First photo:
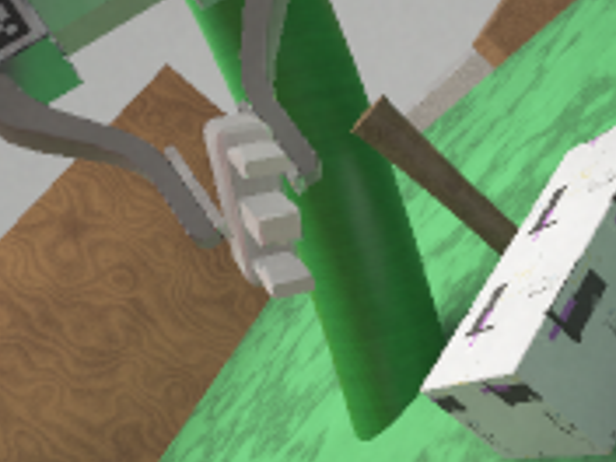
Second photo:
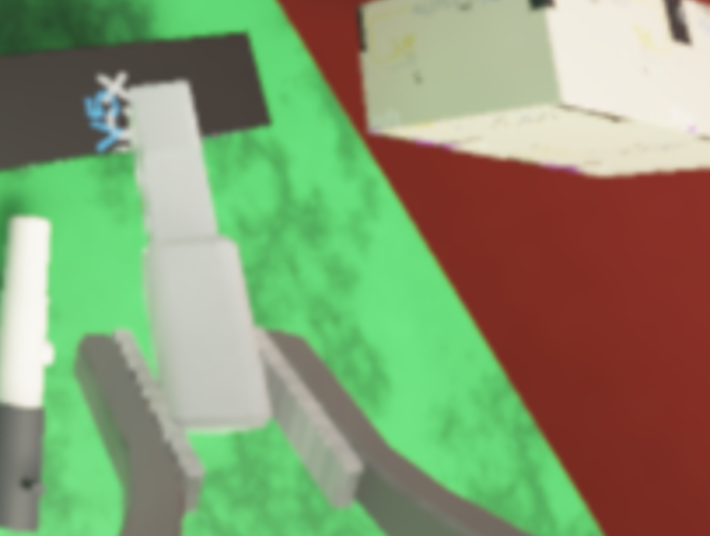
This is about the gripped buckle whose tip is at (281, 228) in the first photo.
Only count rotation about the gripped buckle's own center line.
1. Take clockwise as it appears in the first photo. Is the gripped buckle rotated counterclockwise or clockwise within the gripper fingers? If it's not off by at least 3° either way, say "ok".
clockwise
